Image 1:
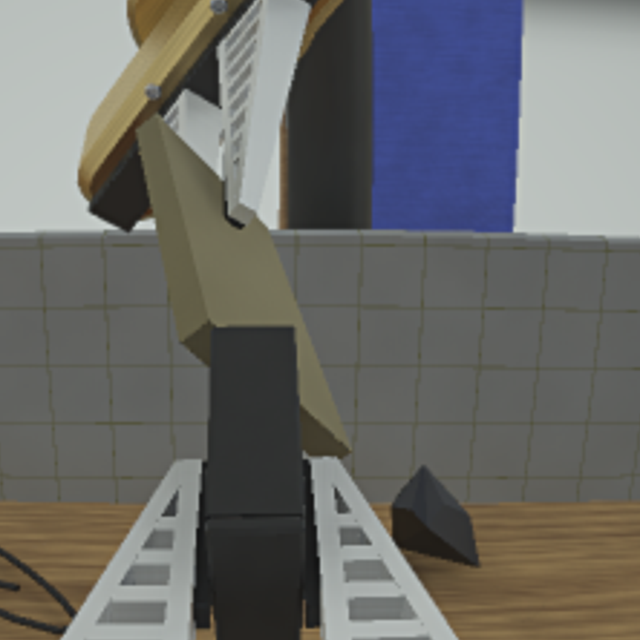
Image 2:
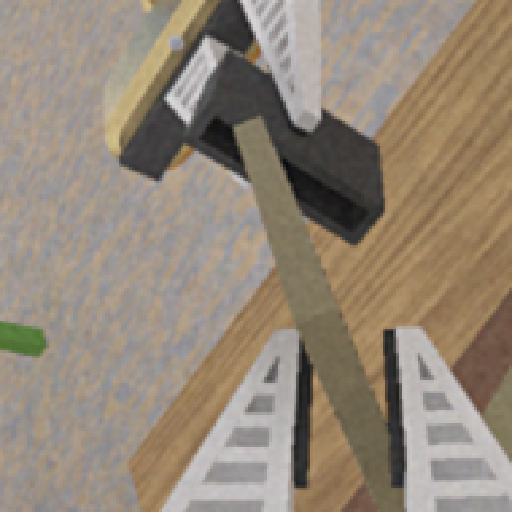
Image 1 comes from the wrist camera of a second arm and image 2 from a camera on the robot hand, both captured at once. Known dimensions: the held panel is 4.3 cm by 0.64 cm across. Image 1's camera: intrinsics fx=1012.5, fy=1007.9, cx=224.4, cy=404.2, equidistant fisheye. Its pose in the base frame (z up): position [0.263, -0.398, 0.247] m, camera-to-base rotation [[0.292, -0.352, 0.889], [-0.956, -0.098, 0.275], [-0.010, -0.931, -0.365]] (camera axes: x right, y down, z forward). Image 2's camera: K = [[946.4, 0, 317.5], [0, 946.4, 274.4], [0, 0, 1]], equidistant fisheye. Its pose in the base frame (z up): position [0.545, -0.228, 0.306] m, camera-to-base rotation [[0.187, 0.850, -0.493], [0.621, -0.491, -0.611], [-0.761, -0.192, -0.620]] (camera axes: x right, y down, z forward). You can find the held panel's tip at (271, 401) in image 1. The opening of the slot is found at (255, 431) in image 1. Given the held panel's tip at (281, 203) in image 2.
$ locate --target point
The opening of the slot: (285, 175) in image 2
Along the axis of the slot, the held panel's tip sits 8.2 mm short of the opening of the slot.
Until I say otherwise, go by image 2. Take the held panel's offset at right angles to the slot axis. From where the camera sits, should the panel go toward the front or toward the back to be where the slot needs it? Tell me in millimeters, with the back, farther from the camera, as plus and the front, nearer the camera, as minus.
-3.1 mm
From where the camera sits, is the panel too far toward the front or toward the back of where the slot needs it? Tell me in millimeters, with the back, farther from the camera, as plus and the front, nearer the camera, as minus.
+3.1 mm
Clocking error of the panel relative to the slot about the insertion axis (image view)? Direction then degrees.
CW 36 deg
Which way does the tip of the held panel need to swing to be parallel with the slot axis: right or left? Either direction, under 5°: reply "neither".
Right
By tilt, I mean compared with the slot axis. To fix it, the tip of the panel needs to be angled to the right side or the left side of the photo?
It needs to be angled to the right side.
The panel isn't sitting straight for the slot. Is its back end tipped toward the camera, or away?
Toward
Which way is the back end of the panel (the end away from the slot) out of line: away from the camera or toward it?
Toward it
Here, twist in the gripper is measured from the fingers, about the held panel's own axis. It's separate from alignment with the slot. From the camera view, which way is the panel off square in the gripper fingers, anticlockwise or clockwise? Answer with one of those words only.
anticlockwise
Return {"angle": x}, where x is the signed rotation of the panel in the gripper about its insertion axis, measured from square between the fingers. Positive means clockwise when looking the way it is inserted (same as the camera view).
{"angle": -18}
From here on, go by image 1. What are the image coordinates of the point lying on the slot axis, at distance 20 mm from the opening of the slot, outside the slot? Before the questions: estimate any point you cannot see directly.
(254, 349)
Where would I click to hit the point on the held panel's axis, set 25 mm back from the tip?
(247, 320)
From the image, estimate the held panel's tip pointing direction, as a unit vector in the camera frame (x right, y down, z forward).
[0.16, 0.64, -0.76]
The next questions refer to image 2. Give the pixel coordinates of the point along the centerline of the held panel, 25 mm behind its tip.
(299, 251)
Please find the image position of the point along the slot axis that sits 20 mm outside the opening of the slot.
(280, 216)
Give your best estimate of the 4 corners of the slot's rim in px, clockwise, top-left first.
(214, 115), (370, 212), (352, 233), (198, 138)
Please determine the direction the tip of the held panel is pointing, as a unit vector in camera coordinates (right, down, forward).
[-0.18, -0.46, 0.87]
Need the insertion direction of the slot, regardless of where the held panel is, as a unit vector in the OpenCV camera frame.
[0.02, -0.53, 0.85]
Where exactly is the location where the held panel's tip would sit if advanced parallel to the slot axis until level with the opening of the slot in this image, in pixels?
(283, 187)
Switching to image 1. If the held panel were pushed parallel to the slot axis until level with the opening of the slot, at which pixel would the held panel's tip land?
(272, 436)
